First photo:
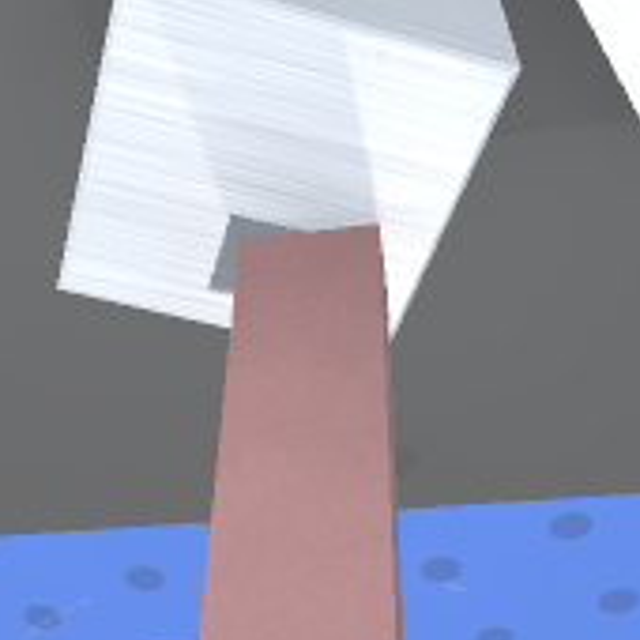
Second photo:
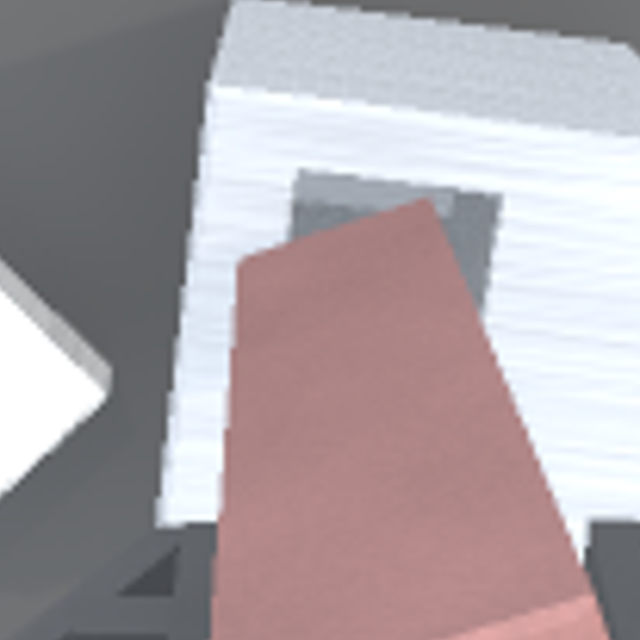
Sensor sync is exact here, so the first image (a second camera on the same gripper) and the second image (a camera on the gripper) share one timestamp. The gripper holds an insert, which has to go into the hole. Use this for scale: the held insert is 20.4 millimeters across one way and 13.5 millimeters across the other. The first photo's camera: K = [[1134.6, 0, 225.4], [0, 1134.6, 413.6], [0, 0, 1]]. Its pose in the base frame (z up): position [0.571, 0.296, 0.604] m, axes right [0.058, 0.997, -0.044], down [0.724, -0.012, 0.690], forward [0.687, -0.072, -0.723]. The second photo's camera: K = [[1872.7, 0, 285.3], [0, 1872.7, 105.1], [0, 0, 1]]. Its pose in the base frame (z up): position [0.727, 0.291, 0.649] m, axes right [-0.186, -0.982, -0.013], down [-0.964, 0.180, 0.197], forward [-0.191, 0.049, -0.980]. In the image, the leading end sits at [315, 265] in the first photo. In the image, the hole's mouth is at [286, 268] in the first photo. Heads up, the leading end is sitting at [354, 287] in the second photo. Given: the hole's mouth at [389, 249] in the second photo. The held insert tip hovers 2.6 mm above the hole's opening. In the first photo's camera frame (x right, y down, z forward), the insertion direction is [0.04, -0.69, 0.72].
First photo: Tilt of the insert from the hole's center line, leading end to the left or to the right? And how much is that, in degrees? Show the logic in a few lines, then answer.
Leading end at [315, 265]
50 mm back along its center line: [308, 528]
If it were straight, that would be at [320, 518]
The difference has a component of 12.0 px to the left
At about 8.49 px/mm, that's 12.0 / 8.49 = 1.4 mm
Its tail end leans asin(1.4 / 50) = 2° that way, so its leading end points to the right
Answer: Right, 2 degrees

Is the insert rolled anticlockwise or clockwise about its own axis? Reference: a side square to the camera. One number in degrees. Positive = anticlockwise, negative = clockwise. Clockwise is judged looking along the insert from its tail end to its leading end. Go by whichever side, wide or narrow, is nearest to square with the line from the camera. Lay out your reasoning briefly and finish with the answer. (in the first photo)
Across its leading end, its midline runs from [252, 271] to [378, 258]
Square to the camera, that would run from [251, 264] to [378, 265]
So it's rolled about 9° anticlockwise
Answer: 9

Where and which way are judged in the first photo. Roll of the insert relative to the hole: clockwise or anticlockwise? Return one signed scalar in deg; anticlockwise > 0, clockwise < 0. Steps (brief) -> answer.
Across its leading end, its midline runs from [252, 271] to [378, 258]
Matched to the hole, that would run from [254, 249] to [375, 280]
So it's rolled about 25° anticlockwise
Answer: 25

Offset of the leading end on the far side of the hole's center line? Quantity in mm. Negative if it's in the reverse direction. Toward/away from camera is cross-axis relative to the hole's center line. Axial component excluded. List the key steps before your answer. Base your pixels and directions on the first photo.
The first photo: leading end at [315, 265], hole at [286, 268]
The second photo: leading end at [354, 287], hole at [389, 249]
Let g be the gap along the axis, d the offset away from the first photo's camera, and s the offset to the right in the first photo
s ≈ 4.2 mm
In the first photo it looks -0.6 mm out along the axis: 0.59 g + 0.81 d - 0.02 s = -0.6
In the second photo it looks 3.2 mm out along the axis: 0.27 g - 0.96 d + 0.02 s = 3.2
Solving: g = 2.6 mm, d = -2.5 mm
Answer: -2.5

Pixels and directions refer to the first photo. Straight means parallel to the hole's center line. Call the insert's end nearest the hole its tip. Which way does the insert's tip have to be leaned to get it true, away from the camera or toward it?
Away
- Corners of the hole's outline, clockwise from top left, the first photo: [232, 215], [367, 248], [337, 318], [209, 288]
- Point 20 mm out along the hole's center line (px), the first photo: [286, 354]
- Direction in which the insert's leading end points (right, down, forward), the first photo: [0.07, -0.72, 0.69]
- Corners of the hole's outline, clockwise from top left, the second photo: [297, 171], [500, 196], [480, 326], [280, 302]
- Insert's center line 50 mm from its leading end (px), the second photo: [382, 453]
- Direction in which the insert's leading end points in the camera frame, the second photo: [-0.01, -0.15, 0.99]
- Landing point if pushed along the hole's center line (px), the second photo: [353, 280]
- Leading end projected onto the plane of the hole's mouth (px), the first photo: [314, 254]
